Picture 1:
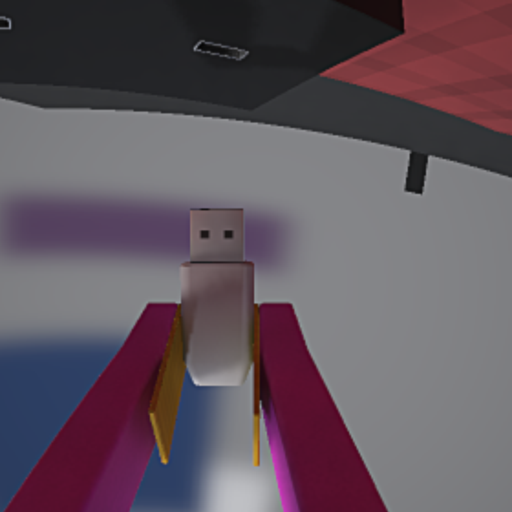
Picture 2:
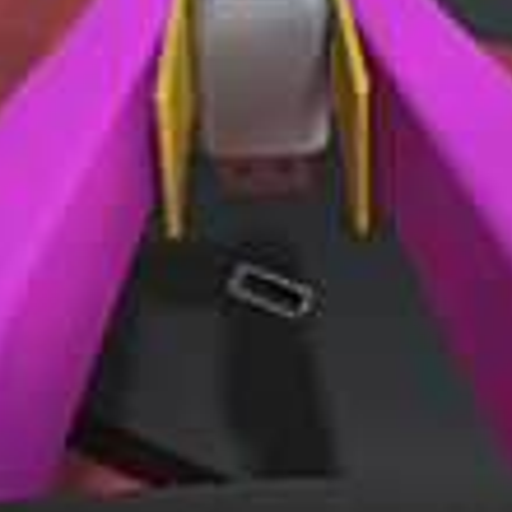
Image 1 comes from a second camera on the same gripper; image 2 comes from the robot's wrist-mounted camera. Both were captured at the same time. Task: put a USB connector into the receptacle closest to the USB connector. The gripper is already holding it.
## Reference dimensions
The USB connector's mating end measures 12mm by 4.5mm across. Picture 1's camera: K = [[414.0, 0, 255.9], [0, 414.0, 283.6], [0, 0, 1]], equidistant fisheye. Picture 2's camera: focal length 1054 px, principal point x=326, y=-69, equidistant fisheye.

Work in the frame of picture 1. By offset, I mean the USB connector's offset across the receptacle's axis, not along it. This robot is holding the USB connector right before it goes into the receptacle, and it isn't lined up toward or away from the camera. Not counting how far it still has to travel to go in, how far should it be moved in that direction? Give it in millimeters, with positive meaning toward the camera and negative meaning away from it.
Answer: -4.2 mm

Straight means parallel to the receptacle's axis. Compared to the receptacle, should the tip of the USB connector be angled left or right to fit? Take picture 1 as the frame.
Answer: Right.

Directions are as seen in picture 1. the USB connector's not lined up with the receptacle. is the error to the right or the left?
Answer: to the right
